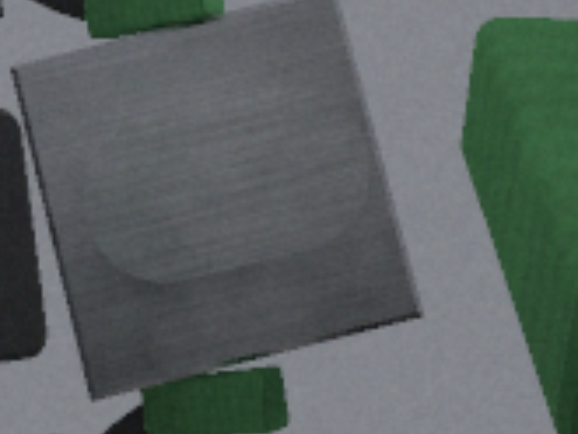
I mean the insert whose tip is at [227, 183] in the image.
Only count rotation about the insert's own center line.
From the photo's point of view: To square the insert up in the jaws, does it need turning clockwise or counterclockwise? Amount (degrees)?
clockwise, 5.7 degrees
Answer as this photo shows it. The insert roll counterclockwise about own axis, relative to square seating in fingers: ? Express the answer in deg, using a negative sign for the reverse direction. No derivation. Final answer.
5.7
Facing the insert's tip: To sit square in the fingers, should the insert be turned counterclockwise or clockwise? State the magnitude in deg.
clockwise, 5.7 degrees
